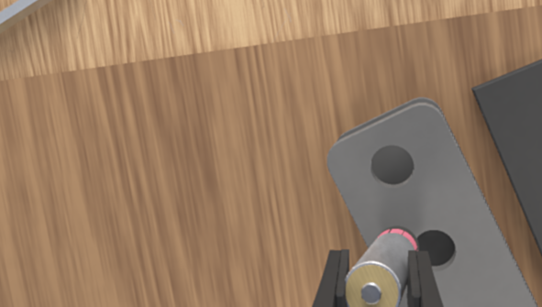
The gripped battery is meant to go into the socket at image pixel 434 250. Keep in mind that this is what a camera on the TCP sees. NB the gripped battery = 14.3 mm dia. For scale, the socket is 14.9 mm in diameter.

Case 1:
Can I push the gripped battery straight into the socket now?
Not yet. Swing the gripped battery's rear end 5° right and 10° away from the camera, pivoting on its leading end. Shift the gripped battery 12 mm right and 4 mm away from the camera. Then guide it straight in.
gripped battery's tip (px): (397, 247)
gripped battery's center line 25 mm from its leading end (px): (386, 266)
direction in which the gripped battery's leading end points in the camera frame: [0.17, 0.07, 0.98]

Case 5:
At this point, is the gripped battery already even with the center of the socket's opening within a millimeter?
no
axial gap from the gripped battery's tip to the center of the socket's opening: 8 mm
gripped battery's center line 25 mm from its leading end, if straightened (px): (394, 281)
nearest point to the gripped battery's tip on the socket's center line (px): (434, 260)
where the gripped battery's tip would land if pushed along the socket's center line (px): (398, 238)
